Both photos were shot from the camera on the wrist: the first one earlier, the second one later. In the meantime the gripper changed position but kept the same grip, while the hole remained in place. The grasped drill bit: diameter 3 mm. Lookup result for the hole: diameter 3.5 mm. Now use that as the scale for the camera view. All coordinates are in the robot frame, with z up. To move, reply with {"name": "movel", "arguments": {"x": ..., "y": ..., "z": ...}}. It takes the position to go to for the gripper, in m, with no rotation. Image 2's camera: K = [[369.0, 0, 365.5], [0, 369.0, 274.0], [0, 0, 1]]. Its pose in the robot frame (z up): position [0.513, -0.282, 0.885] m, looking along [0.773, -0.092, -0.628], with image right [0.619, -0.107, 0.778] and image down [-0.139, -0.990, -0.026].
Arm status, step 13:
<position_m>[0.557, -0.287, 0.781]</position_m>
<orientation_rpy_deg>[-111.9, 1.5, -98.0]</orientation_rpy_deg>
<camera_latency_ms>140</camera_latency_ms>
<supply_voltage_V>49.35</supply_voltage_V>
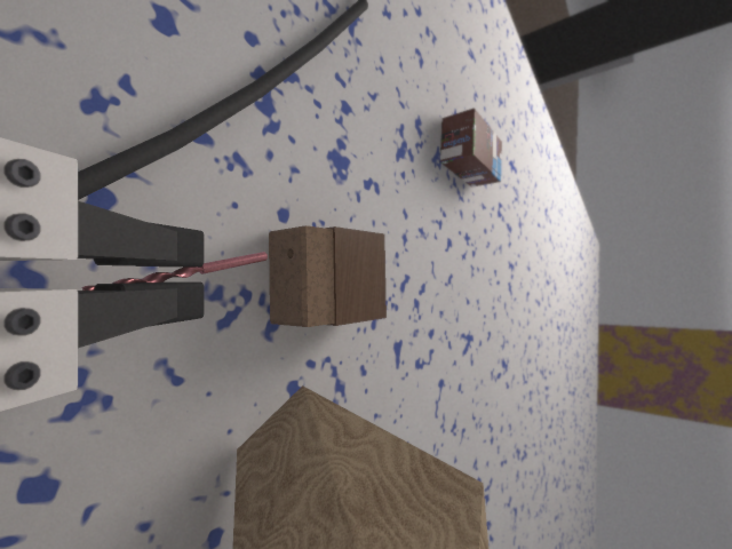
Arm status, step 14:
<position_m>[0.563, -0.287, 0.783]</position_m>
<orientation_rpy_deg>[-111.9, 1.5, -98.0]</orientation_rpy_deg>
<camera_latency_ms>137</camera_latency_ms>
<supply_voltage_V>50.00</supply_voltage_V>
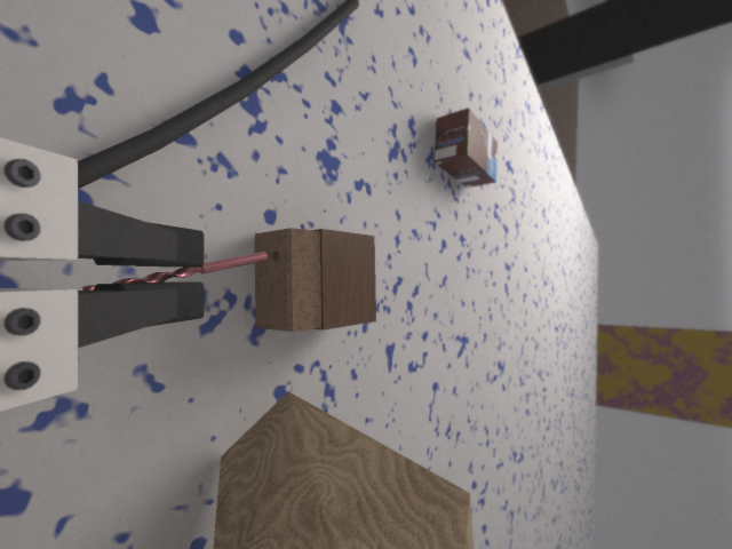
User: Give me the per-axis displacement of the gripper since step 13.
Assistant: [0.006, 0.000, 0.002]
